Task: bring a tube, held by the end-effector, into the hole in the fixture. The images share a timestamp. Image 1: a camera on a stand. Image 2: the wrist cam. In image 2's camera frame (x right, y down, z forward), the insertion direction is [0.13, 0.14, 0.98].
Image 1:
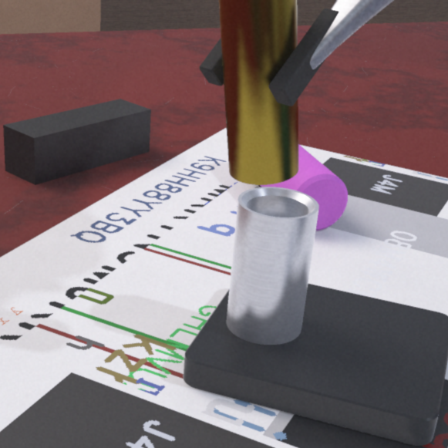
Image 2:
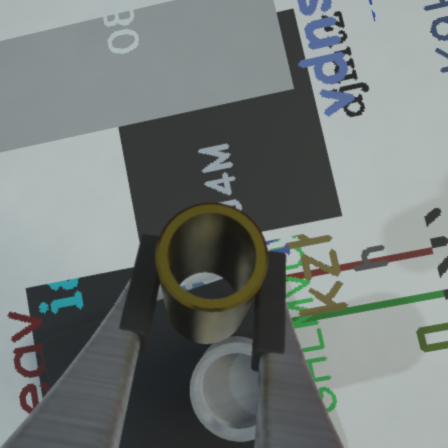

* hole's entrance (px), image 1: (278, 202)
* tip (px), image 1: (263, 169)
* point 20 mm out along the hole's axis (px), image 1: (284, 148)
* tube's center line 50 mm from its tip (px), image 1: (258, 7)
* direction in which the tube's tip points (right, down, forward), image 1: [0.07, 0.84, 0.54]
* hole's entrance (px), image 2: (238, 391)
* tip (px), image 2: (205, 303)
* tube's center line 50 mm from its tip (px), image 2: (210, 264)
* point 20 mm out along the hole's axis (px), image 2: (238, 400)
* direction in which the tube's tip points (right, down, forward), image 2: [0.07, 0.29, 0.95]
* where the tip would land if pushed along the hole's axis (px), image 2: (208, 304)
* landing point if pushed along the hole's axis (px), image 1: (257, 231)
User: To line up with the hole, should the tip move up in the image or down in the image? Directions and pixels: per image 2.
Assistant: down
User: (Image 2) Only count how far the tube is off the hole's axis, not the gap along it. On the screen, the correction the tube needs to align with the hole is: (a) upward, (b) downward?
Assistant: (b) downward
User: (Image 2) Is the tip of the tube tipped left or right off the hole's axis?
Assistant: left
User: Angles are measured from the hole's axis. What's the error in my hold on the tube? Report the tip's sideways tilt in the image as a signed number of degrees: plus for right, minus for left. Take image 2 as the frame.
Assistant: -4°
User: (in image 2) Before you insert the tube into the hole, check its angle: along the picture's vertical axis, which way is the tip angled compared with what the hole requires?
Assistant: Down
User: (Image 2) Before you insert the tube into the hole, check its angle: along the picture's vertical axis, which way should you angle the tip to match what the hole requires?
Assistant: Up
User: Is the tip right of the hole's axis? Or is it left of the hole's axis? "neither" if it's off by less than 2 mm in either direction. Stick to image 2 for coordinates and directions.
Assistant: left
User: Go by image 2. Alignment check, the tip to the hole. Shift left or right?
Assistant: right
